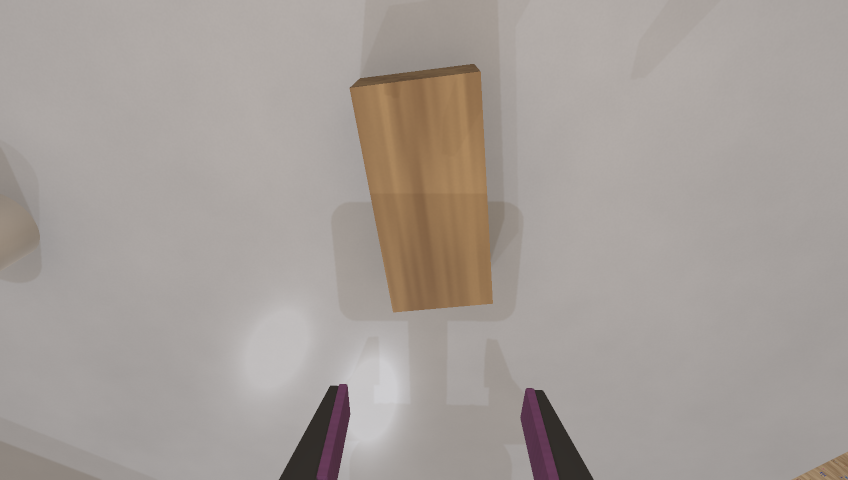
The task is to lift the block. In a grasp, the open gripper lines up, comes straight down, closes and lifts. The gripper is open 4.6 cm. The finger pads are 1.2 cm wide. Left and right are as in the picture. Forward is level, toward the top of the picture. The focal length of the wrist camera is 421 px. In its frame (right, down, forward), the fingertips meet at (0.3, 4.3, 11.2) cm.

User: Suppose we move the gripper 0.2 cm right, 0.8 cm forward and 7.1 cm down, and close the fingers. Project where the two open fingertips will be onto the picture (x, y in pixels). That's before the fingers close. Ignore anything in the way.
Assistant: (381, 244) and (494, 246)

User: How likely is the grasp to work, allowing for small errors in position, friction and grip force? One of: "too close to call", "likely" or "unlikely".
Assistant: likely
